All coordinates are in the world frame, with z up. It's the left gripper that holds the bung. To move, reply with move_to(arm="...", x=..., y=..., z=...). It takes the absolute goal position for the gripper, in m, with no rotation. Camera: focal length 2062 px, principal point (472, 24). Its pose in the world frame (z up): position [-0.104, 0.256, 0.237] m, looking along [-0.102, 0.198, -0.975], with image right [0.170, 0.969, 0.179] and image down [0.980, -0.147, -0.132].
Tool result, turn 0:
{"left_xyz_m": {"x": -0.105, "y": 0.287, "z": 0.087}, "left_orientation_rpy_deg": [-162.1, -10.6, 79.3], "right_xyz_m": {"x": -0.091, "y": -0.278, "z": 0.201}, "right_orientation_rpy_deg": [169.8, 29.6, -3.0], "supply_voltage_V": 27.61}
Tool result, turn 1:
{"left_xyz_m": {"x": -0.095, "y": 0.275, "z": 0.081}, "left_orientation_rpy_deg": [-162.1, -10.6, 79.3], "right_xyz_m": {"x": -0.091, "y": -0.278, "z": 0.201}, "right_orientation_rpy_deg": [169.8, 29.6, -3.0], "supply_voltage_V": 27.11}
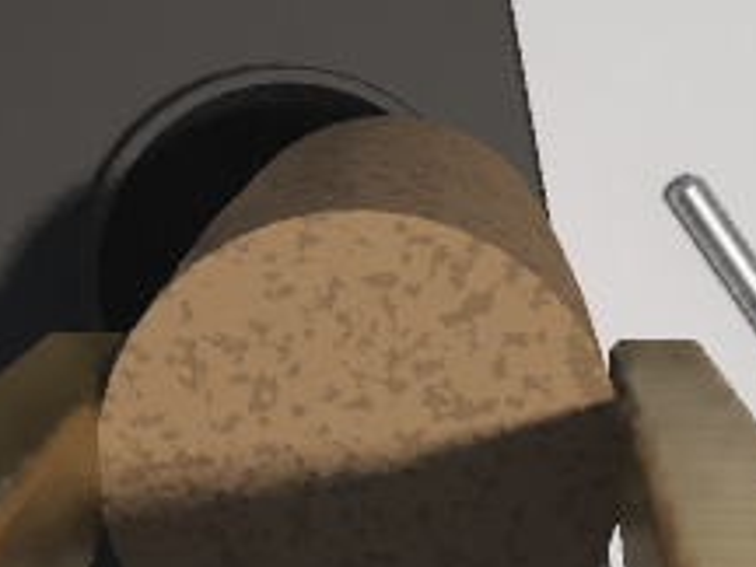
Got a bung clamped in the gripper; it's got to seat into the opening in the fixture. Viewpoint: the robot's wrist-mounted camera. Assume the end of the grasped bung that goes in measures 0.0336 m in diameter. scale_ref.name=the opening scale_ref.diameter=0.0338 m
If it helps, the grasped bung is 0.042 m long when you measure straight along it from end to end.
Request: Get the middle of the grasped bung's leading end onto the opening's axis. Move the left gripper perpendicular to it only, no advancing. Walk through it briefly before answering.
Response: Now at {"x": -0.095, "y": 0.275, "z": 0.081}
Move by {"x": -0.003, "y": -0.008, "z": 0.000}
x: -0.095 - 0.003 = -0.098
y: 0.275 - 0.008 = 0.267
z: 0.081 + 0.000 = 0.081
Answer: move_to(arm="left", x=-0.098, y=0.267, z=0.081)

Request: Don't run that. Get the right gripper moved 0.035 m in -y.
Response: move_to(arm="right", x=-0.091, y=-0.313, z=0.201)
